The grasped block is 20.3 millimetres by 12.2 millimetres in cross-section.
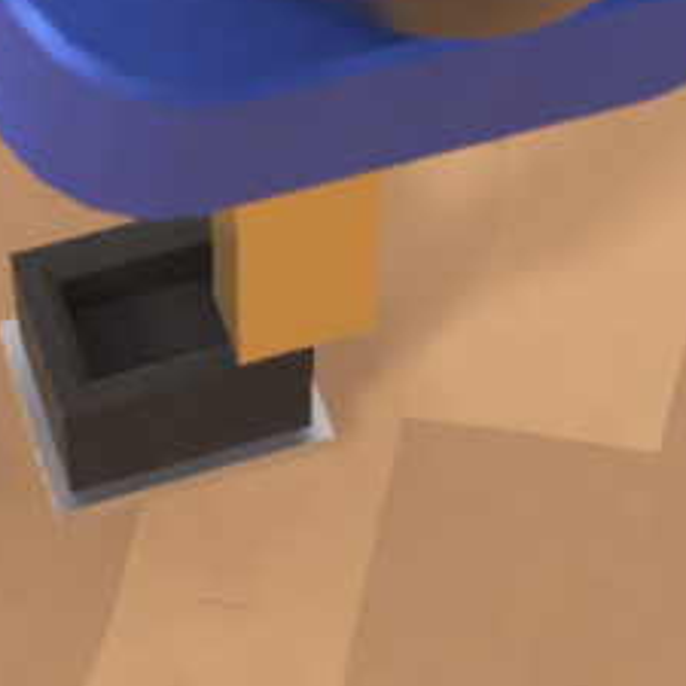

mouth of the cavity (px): (159, 299)
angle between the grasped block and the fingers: 21.8°
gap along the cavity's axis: 8.4 mm
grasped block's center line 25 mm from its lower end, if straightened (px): (295, 212)
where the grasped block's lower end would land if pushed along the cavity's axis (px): (294, 343)
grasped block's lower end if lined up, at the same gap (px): (158, 268)
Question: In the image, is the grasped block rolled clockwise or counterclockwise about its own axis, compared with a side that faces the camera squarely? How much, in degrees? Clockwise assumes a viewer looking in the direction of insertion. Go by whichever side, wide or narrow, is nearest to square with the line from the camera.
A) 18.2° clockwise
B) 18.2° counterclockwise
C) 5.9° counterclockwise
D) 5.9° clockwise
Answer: B
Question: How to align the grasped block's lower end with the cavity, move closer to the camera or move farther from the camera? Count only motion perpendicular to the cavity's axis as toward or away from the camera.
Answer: farther
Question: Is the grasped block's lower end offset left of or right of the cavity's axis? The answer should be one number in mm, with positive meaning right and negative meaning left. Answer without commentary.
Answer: 19.4
